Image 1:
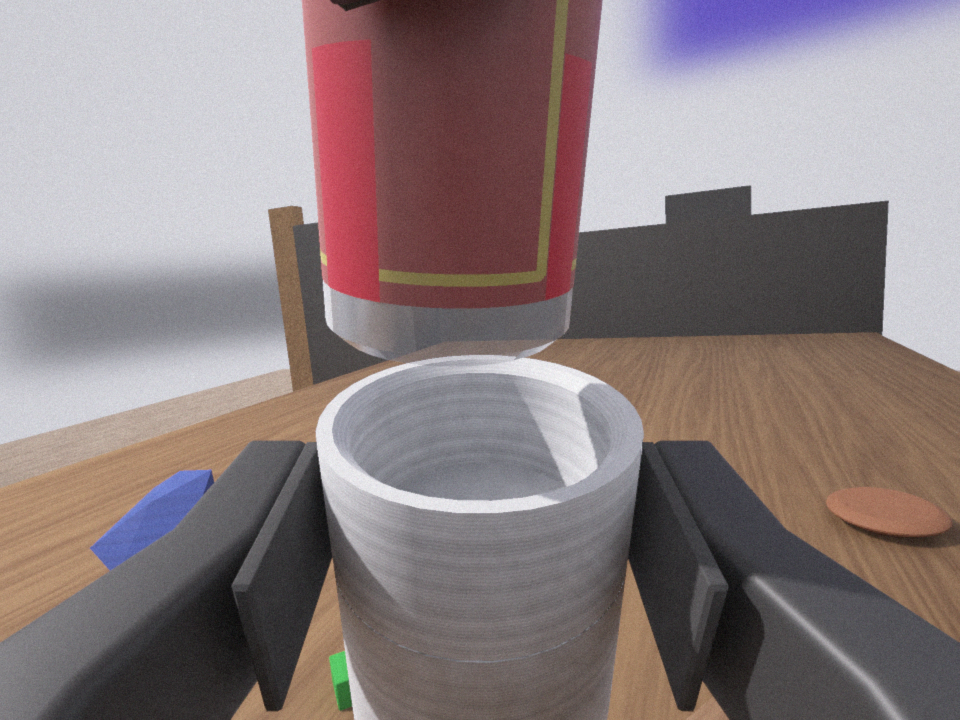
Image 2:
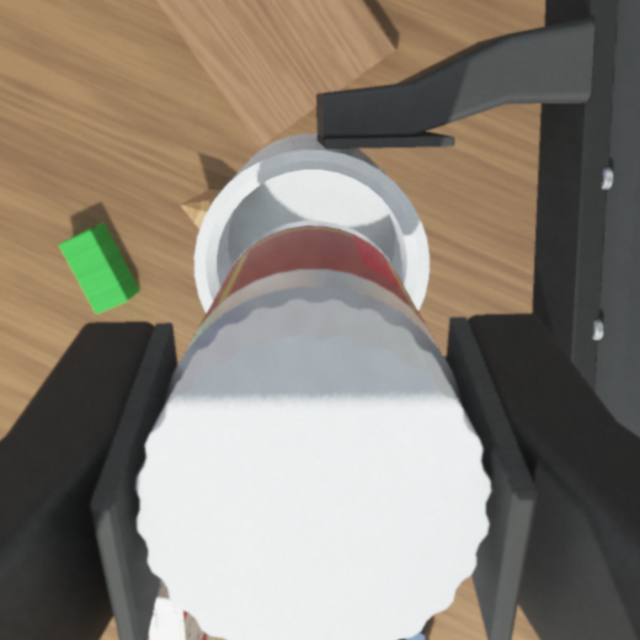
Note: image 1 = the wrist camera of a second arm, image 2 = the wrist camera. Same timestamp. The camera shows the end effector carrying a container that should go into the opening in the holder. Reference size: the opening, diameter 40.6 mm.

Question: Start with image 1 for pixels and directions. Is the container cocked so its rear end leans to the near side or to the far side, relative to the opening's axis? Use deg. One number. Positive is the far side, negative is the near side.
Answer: 0
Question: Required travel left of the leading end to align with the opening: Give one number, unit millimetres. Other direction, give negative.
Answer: -4
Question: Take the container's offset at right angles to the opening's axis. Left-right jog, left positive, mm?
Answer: -4 mm
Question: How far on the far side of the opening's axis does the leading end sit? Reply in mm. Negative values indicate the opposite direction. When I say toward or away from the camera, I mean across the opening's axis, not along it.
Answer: 0
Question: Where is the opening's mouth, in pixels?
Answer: x=479, y=412
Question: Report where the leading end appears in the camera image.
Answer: x=449, y=327
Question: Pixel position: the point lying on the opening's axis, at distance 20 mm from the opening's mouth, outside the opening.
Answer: x=479, y=286
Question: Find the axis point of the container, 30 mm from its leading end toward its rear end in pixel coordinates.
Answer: x=452, y=98
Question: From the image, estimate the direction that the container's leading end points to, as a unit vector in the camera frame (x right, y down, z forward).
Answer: [-0.04, 0.93, 0.37]
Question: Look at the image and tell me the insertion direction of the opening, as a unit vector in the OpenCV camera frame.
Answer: [0.00, 0.93, 0.37]
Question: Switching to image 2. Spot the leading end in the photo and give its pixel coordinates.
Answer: x=312, y=308
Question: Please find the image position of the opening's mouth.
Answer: x=312, y=267
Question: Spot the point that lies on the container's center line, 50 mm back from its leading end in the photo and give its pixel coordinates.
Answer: x=313, y=434
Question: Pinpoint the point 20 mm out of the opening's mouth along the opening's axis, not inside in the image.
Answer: x=313, y=296
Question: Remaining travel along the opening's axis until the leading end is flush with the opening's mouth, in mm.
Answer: 14 mm
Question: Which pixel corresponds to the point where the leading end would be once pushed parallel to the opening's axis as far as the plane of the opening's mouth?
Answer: x=312, y=287
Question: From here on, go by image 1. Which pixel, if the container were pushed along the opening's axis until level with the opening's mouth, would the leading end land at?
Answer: x=451, y=412
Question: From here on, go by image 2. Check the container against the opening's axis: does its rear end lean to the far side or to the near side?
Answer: Near side
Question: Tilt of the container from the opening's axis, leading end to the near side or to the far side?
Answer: Far side
